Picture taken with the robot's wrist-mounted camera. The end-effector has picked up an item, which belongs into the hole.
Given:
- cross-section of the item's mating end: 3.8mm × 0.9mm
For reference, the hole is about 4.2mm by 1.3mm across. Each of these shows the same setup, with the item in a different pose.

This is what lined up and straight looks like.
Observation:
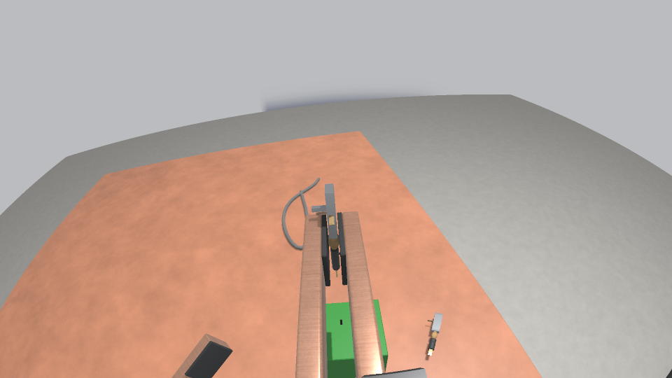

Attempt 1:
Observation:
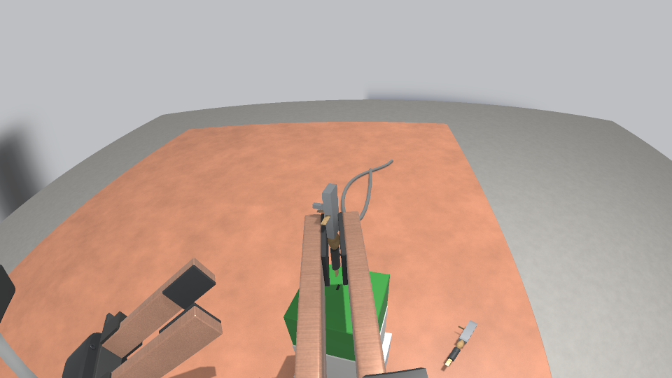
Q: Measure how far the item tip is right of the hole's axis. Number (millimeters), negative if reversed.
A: 0.0

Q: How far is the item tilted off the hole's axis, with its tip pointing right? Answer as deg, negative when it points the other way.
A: 0
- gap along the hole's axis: 10.8 mm

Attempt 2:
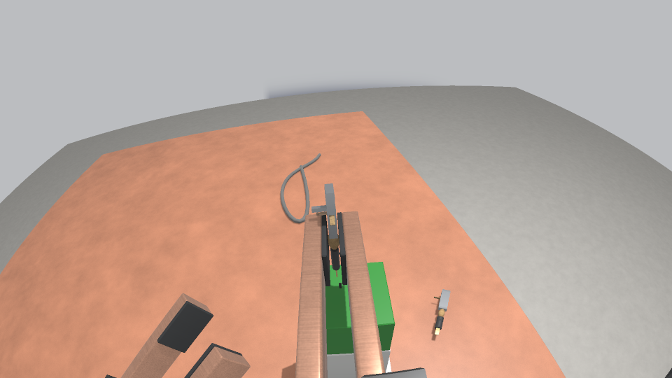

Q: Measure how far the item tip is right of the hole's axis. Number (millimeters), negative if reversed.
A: -1.5

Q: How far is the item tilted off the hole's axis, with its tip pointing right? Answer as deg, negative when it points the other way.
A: 1
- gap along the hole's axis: 9.8 mm

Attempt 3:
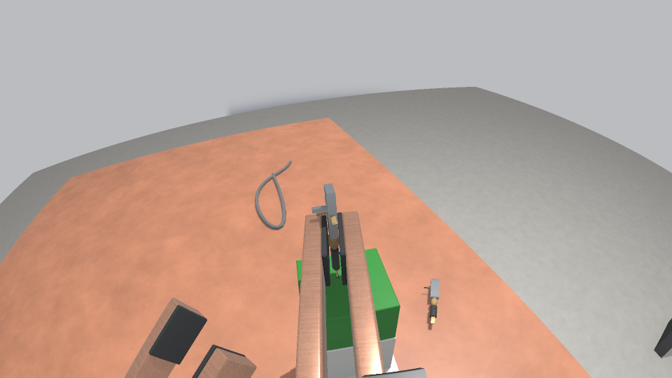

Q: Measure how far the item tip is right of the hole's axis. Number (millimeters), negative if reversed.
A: -0.1

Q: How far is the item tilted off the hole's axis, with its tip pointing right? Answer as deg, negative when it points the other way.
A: 0
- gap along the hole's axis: 0.2 mm

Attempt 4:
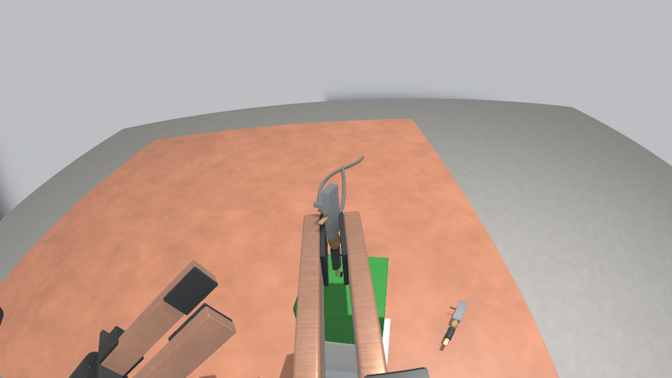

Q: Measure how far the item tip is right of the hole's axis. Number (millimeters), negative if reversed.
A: -2.2

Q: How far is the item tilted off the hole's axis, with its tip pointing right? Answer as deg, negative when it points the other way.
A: 0
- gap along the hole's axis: 8.4 mm
